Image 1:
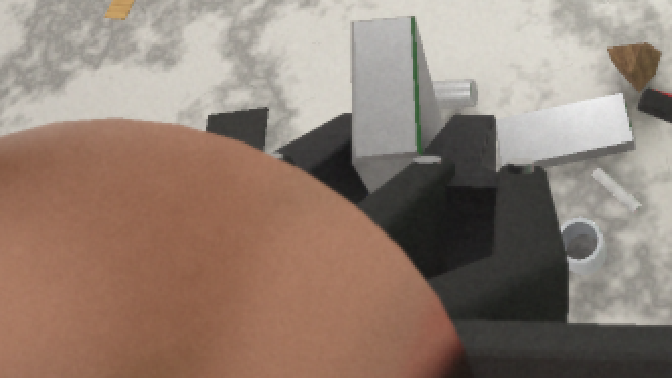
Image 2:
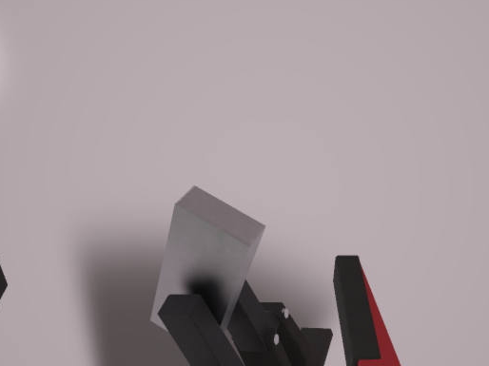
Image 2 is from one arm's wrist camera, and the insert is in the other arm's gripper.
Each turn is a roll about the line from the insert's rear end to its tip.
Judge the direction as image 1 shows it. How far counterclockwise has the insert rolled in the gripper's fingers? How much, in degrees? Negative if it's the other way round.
8
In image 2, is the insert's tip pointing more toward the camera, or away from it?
Toward
